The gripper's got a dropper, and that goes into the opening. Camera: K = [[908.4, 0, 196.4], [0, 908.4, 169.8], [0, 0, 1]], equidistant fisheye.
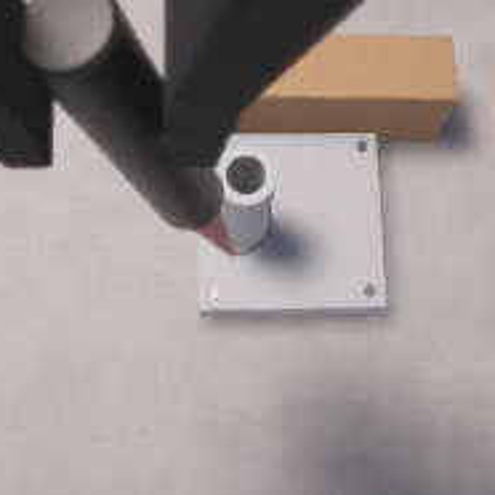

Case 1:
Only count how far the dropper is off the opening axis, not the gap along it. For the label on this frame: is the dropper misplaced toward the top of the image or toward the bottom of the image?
Bottom
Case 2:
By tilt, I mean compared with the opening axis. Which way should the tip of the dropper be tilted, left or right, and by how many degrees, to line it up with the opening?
Left, 10 degrees
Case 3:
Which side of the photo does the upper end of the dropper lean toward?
The left.
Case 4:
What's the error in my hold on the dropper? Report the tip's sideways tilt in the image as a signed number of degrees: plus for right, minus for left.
10°
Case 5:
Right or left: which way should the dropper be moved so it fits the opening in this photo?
right
